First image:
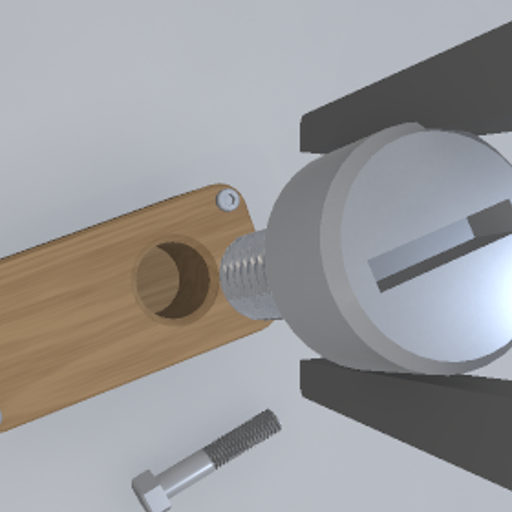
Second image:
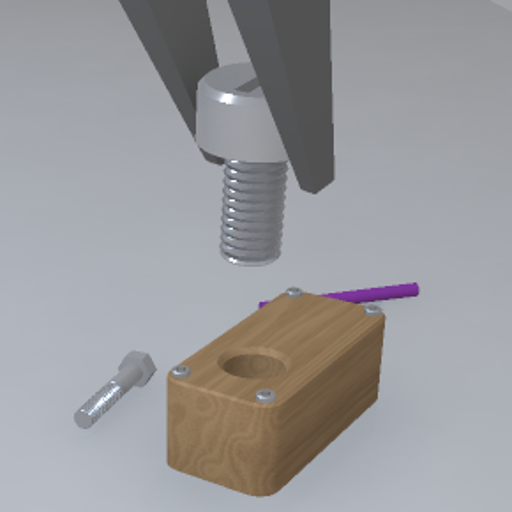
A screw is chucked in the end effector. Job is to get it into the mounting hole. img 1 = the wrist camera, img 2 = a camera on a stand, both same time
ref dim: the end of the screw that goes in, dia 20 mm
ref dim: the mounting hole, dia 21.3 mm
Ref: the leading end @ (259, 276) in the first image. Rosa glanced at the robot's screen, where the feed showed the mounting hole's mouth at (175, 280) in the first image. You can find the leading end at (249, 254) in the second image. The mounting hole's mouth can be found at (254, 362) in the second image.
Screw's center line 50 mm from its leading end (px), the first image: (411, 250)
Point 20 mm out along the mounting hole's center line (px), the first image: (202, 280)
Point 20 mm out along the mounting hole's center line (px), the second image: (256, 308)
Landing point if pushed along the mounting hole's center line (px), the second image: (245, 367)
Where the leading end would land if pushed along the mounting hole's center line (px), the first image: (193, 276)
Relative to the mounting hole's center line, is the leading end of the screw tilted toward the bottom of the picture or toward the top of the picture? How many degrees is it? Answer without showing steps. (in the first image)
Down, 5°
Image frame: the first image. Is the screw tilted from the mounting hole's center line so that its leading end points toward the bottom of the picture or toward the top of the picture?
Down
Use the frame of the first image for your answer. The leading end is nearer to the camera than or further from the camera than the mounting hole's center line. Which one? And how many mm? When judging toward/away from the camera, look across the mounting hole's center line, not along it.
Further, 5 mm
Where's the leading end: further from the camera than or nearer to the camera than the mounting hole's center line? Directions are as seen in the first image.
Further
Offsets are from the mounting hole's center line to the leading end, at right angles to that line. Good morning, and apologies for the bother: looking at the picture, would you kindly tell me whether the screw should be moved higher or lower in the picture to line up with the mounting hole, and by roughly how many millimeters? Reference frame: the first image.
Lower, by 1 mm
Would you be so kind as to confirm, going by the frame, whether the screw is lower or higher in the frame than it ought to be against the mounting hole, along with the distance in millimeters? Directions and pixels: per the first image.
Higher, 1 mm
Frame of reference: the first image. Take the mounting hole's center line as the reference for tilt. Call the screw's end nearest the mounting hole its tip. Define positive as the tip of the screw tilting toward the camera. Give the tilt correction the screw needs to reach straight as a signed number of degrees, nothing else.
-2
